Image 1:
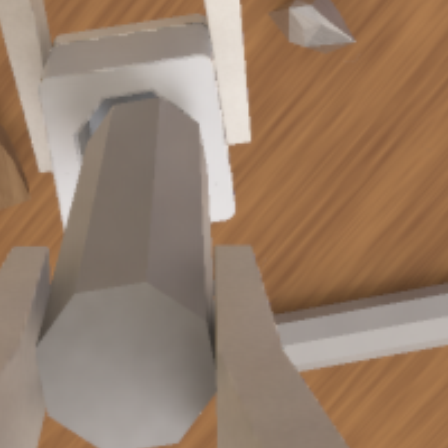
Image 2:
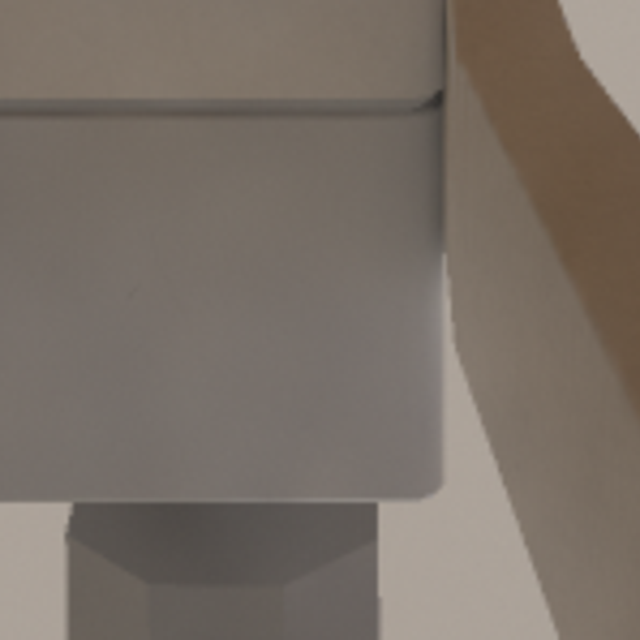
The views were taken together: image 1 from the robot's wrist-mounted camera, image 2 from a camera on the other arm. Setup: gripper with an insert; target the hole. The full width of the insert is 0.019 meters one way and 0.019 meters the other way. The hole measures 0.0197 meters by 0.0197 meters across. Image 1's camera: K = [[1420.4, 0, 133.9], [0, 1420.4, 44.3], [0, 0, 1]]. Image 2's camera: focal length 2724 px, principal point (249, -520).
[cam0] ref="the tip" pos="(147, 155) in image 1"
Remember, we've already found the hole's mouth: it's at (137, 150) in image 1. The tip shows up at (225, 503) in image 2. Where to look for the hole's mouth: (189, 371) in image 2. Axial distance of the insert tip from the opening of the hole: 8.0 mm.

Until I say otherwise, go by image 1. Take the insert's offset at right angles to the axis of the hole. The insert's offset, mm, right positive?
1.7 mm
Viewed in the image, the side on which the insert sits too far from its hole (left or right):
Right
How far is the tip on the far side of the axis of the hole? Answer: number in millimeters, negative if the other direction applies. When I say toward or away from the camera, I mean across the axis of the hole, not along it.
-1.9
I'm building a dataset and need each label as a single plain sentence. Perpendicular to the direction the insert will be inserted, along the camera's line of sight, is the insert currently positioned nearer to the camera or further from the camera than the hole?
It is positioned nearer to the camera.
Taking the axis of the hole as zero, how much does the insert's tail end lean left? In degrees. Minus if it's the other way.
0.6
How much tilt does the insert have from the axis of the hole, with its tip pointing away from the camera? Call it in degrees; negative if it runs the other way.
2.5
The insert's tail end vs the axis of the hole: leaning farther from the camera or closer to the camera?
closer
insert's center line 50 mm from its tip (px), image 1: (137, 258)
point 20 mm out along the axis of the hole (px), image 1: (134, 189)
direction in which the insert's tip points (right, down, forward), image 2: [-0.01, -0.99, -0.13]
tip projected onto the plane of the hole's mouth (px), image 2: (223, 383)
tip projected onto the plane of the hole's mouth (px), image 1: (148, 140)
